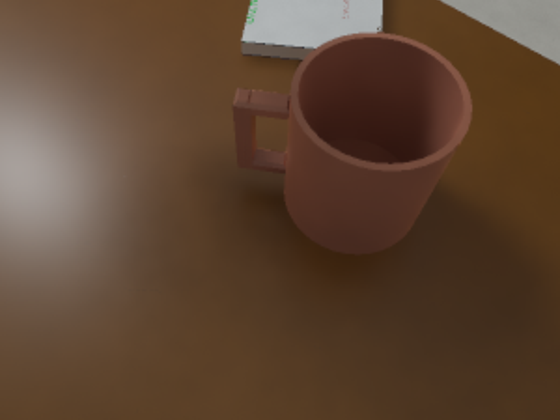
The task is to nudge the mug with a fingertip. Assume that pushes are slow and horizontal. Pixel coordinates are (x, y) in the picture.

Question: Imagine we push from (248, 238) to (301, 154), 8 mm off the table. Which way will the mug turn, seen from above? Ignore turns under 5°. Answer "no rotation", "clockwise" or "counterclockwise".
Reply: clockwise
